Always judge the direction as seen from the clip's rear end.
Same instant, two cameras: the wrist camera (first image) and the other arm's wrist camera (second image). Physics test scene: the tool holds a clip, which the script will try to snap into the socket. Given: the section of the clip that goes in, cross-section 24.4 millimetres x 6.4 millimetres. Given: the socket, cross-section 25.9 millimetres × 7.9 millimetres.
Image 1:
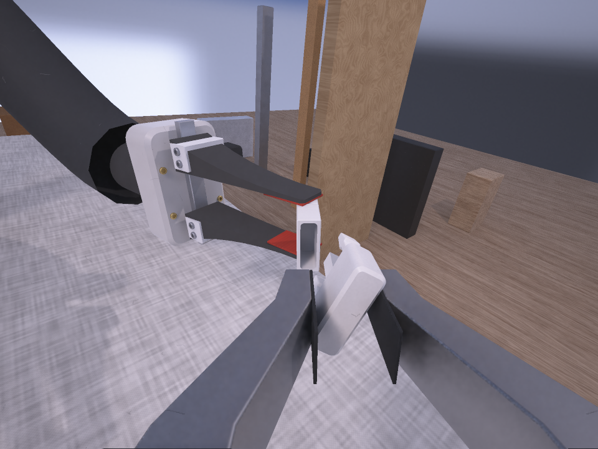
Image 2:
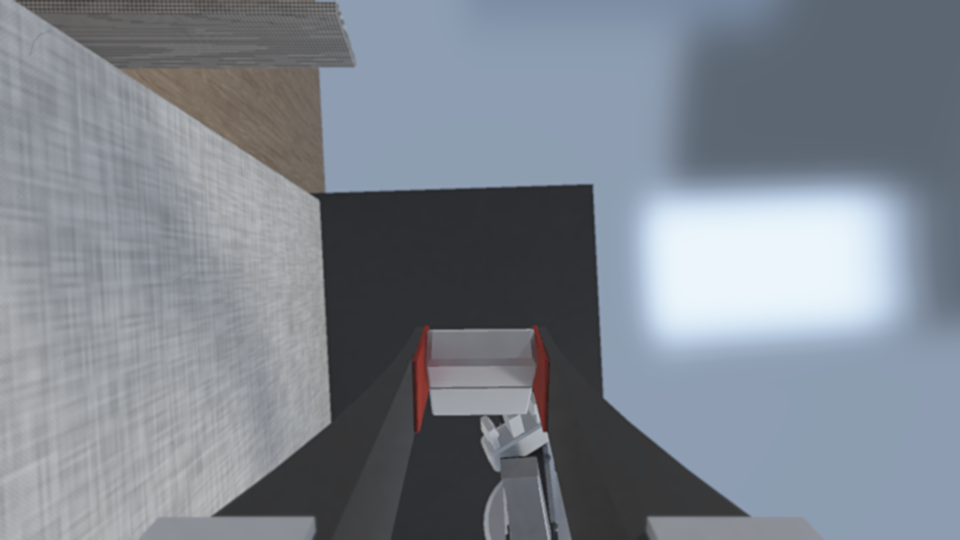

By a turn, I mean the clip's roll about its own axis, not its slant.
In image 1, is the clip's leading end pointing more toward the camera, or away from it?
Away
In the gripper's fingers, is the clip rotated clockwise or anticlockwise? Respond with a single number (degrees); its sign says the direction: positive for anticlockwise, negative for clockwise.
-28
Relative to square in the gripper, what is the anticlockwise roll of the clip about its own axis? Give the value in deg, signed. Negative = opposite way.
-28
